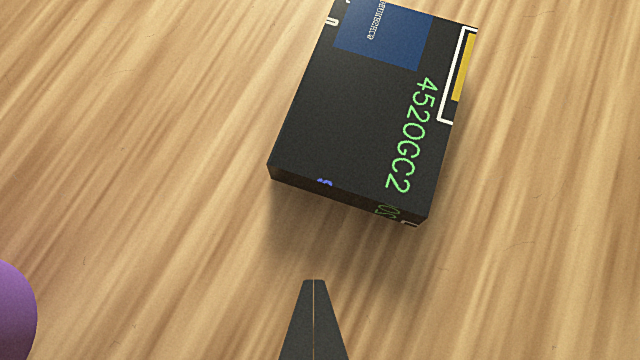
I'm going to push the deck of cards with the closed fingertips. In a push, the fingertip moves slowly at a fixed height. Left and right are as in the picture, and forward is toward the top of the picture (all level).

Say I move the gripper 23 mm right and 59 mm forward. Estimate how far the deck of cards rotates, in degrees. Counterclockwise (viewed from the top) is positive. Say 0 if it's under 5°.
0
